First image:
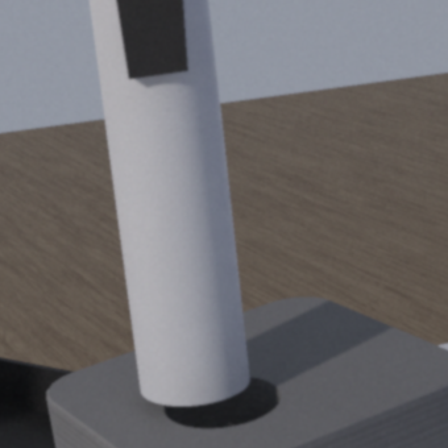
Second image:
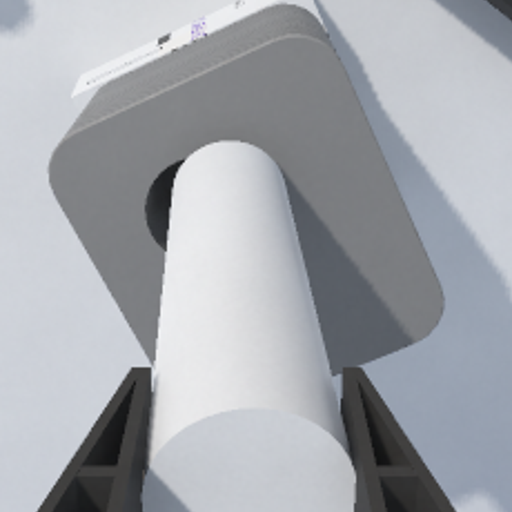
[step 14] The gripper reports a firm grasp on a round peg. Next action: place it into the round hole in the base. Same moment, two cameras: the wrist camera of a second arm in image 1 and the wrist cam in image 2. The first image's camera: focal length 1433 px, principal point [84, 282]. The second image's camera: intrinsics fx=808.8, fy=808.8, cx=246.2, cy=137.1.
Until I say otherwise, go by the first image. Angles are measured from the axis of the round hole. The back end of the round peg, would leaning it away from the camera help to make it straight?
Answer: No
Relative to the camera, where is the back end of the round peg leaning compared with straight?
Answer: Away from the camera
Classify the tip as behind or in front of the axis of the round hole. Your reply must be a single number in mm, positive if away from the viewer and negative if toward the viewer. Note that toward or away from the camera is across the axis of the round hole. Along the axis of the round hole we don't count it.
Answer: 5.9
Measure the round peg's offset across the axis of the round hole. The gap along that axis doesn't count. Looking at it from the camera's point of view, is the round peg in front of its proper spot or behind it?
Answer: behind
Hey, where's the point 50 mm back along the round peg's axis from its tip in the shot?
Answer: [170, 182]
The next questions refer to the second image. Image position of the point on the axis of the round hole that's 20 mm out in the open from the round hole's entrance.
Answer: [199, 247]
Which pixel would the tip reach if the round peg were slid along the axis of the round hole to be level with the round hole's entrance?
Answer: [229, 189]
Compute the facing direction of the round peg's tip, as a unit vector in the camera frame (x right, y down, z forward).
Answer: [-0.05, -0.32, 0.95]
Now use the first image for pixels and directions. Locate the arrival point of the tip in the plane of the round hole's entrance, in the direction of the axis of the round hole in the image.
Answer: [196, 394]
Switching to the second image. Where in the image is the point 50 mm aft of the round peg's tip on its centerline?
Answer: [237, 306]
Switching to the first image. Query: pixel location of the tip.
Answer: [194, 384]
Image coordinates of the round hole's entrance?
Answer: [222, 401]
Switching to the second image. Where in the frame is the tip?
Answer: [229, 194]
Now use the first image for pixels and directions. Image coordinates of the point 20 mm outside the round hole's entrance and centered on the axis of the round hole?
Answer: [211, 323]
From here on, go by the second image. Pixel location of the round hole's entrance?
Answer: [203, 211]
